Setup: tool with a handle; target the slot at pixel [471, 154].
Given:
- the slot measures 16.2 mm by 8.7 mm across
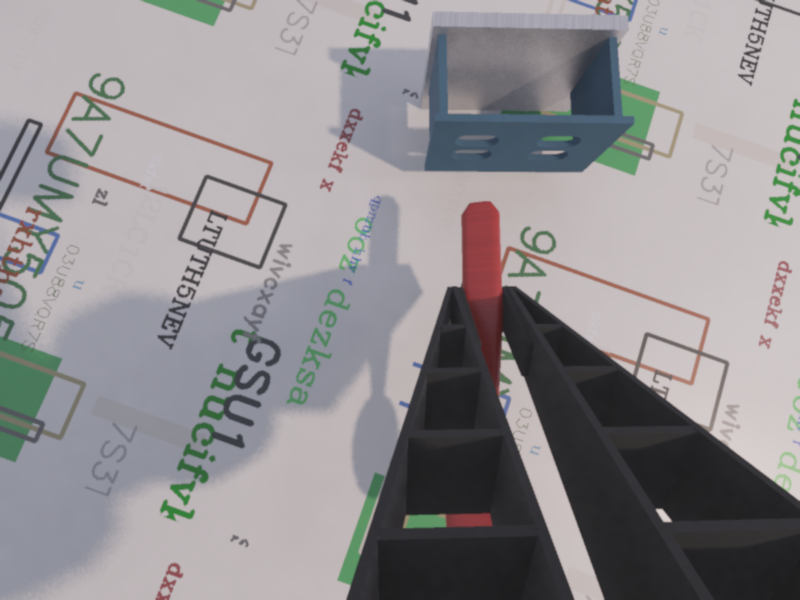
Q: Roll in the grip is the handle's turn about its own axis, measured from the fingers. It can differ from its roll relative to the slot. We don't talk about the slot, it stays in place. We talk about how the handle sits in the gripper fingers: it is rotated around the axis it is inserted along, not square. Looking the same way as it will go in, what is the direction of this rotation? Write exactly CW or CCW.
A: CCW

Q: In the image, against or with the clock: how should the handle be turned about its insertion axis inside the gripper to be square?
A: with the clock

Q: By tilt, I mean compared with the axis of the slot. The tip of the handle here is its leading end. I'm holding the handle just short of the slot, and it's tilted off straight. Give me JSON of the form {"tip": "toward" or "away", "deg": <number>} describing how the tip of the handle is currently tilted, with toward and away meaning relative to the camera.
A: {"tip": "away", "deg": 2}

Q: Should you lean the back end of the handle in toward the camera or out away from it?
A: away

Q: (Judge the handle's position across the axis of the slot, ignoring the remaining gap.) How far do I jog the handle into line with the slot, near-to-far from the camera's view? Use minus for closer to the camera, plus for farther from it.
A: +15 mm

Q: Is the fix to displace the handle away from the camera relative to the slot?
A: Yes

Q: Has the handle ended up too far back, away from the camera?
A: No

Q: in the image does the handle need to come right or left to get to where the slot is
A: left

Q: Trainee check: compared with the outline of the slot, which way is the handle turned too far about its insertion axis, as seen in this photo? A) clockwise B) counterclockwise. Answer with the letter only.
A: B
